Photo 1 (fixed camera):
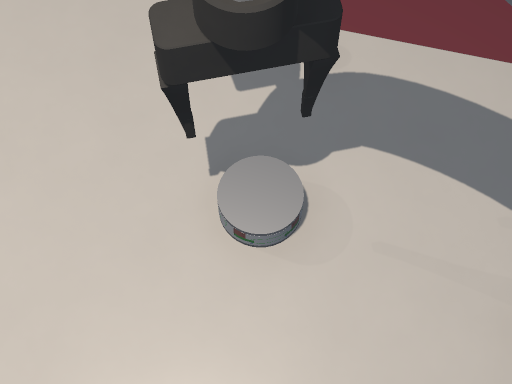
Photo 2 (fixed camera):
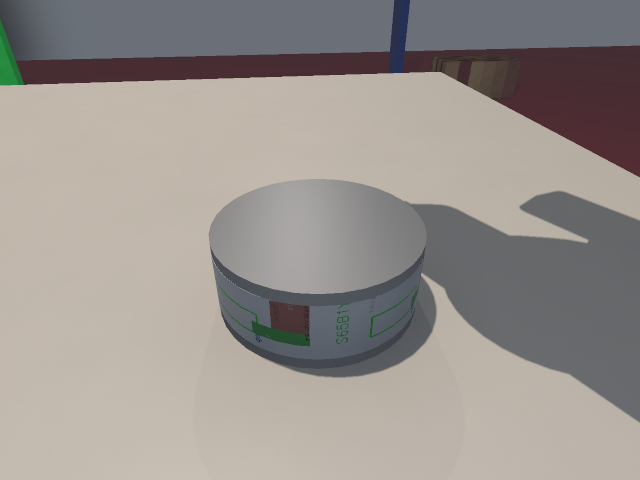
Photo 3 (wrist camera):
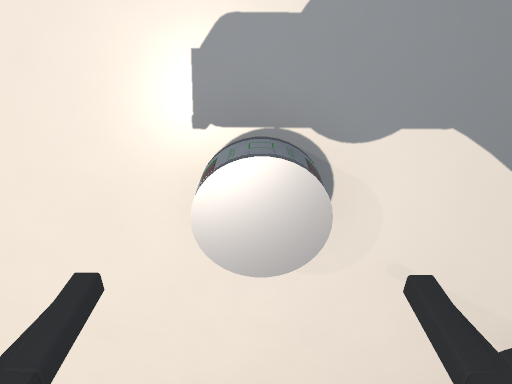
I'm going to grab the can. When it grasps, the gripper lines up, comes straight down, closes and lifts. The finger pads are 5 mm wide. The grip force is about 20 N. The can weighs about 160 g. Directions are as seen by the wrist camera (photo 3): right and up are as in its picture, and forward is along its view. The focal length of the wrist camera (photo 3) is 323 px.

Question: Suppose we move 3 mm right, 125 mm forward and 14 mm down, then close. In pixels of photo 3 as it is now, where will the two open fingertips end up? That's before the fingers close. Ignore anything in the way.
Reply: [190, 253] and [327, 254]

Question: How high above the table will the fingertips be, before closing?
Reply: 15 mm

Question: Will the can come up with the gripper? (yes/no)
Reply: no

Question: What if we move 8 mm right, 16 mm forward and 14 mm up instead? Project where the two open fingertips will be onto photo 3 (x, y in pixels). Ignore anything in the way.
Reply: [144, 231] and [406, 233]

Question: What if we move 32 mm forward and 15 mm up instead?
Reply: [139, 223] and [369, 225]

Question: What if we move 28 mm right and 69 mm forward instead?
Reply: [215, 245] and [396, 247]

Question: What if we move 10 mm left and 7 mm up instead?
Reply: [73, 260] and [374, 262]
